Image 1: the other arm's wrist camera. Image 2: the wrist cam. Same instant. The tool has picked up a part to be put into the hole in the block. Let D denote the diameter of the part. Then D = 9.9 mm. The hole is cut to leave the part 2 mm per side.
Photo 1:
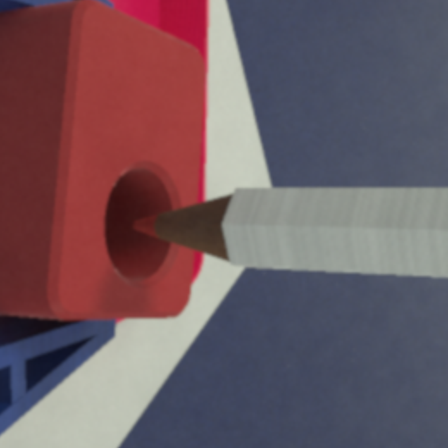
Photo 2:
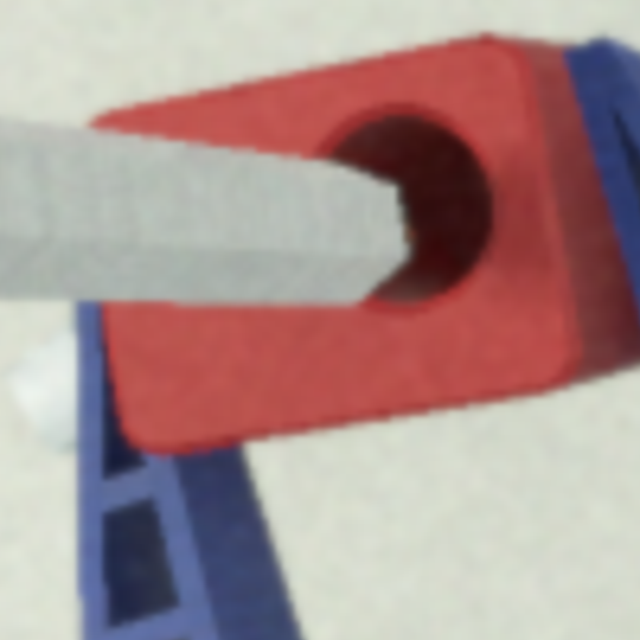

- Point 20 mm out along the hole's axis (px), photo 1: (289, 226)
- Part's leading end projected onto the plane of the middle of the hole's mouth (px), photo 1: (134, 225)
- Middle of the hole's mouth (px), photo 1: (146, 224)
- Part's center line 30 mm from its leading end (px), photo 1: (371, 231)
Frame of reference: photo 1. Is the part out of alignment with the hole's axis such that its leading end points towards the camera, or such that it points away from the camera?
Towards
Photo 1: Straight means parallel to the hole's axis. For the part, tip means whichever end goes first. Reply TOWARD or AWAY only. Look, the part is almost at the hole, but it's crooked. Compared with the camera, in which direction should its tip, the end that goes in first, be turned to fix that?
AWAY
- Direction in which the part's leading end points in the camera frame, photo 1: [-0.90, 0.01, 0.44]
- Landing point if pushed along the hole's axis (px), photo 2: (408, 238)
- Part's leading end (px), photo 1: (135, 225)
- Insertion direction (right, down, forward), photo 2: [0.36, 0.02, 0.93]
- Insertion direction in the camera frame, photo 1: [-0.88, 0.03, 0.48]
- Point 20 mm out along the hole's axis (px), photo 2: (309, 215)
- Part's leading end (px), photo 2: (407, 238)
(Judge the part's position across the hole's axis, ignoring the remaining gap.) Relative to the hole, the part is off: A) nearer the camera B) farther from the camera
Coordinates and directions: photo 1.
A
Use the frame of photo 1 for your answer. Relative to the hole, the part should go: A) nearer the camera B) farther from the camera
B
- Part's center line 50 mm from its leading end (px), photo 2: (148, 218)
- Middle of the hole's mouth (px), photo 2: (399, 209)
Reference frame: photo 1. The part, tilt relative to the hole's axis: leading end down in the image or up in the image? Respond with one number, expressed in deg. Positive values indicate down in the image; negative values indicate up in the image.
-1
